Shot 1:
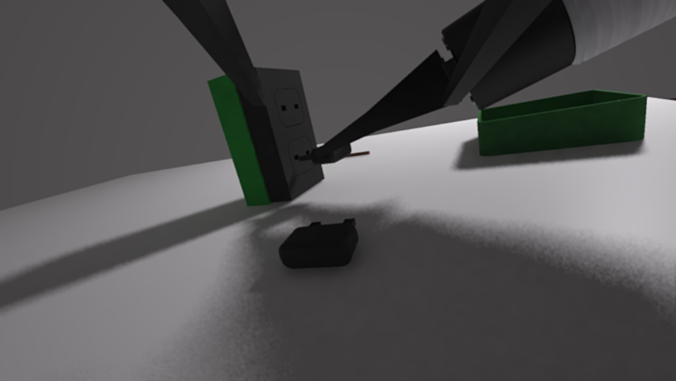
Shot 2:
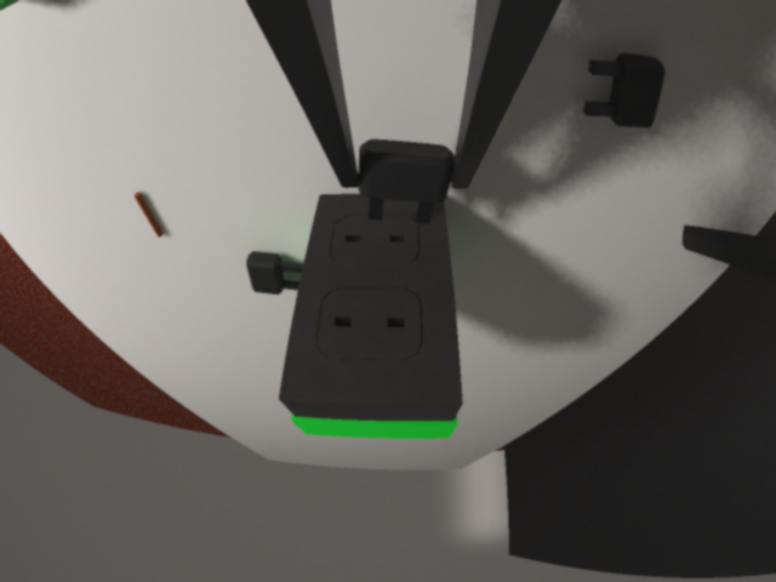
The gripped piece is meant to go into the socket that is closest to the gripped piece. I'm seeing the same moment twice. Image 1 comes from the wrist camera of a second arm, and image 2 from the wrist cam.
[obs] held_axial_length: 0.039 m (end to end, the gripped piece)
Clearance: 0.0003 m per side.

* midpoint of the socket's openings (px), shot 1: (302, 155)
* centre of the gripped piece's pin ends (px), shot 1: (307, 155)
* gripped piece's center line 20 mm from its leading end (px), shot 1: (324, 153)
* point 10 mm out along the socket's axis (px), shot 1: (310, 153)
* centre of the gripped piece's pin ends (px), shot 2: (399, 219)
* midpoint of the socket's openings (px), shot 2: (375, 237)
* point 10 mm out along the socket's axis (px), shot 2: (374, 223)
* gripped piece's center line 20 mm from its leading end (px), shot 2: (403, 185)
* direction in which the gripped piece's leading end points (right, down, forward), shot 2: [-0.07, 0.57, 0.82]
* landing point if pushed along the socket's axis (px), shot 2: (399, 238)
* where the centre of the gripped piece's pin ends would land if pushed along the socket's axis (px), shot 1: (296, 157)
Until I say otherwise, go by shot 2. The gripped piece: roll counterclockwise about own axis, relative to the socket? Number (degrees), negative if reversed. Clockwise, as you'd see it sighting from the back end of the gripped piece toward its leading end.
-1
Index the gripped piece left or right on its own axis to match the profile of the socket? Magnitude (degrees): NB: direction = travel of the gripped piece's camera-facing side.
1° right
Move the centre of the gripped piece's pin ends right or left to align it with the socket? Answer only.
left
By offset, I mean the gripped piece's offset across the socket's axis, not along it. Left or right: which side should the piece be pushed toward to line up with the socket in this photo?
left
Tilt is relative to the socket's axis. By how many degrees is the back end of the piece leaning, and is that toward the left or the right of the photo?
5°, toward the right.
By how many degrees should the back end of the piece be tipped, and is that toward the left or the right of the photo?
5°, toward the left.
